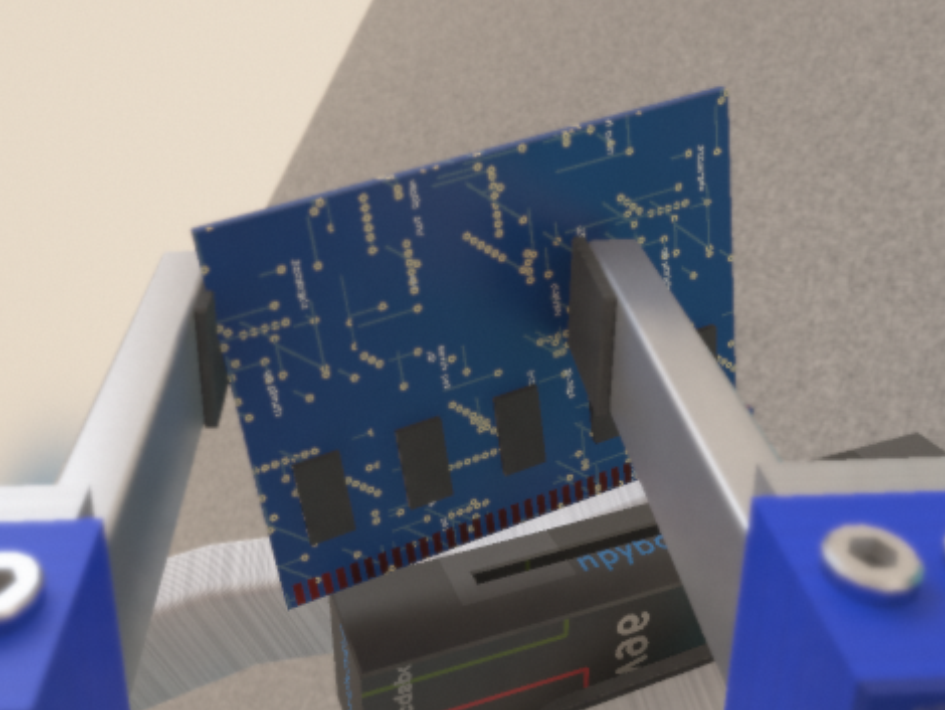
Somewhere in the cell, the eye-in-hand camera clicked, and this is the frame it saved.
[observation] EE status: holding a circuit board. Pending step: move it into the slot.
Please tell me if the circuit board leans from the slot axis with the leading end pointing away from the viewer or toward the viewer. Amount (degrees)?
3° away

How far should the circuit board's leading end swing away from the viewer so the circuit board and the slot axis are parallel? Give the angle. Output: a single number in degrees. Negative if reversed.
-3
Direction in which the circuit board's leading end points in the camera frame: [0.15, 0.91, 0.38]

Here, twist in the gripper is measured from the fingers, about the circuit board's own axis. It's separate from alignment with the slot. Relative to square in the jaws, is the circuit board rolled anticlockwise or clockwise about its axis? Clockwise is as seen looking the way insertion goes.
Anticlockwise

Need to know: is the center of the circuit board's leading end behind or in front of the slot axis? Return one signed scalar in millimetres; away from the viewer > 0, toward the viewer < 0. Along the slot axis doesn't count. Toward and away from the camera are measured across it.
-12.7
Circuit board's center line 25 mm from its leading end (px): (505, 372)
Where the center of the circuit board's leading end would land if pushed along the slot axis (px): (524, 556)
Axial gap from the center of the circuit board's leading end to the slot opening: 6.6 mm
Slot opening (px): (693, 518)
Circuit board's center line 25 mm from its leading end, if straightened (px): (524, 367)
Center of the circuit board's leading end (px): (524, 519)
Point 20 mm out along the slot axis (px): (701, 405)

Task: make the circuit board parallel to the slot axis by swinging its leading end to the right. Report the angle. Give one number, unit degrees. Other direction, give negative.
-6

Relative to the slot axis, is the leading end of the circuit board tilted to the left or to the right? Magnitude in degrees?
6° right
